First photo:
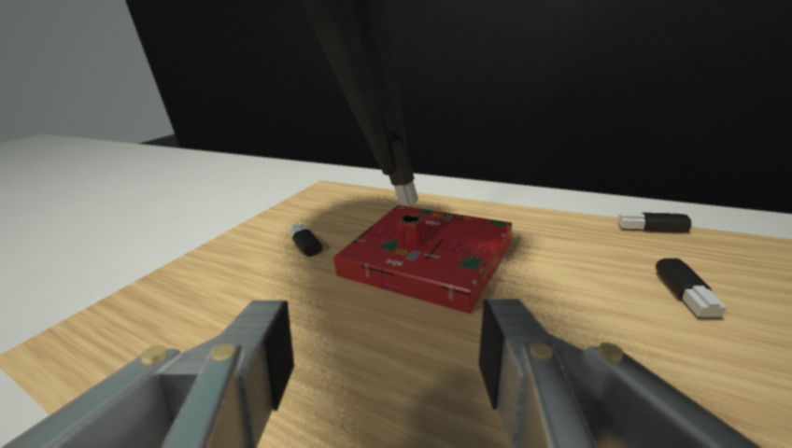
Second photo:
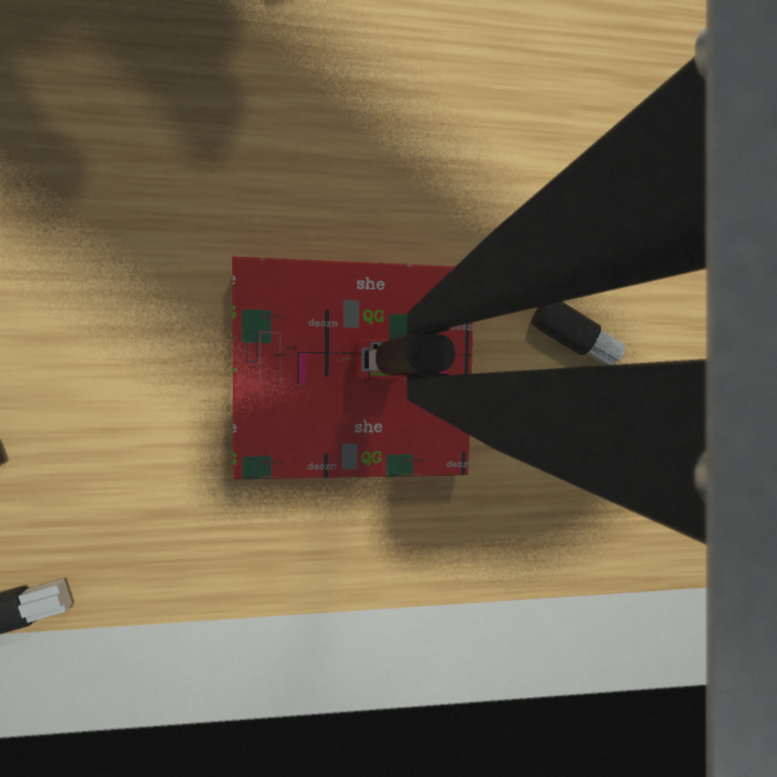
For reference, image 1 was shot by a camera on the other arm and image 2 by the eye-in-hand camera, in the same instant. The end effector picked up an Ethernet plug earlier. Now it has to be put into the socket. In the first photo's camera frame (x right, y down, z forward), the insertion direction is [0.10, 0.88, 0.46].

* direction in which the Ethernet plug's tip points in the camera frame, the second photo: [-0.32, 0.00, 0.95]
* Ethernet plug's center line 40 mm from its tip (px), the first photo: [392, 145]
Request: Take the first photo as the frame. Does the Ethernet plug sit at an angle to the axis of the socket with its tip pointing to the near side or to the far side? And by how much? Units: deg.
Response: near side, 1°
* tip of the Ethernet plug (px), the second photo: [384, 360]
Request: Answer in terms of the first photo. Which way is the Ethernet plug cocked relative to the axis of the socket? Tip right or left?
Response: right
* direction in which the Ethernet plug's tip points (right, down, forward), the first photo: [0.28, 0.86, 0.43]
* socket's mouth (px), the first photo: [410, 218]
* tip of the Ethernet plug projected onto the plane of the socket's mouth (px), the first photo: [410, 218]
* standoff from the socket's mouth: 12.7 mm
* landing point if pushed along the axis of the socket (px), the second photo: [380, 359]
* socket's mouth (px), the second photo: [380, 359]
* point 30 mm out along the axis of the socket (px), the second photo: [391, 362]
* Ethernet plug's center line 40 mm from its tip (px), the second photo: [426, 353]
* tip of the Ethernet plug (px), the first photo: [409, 201]
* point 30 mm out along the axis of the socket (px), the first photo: [407, 177]
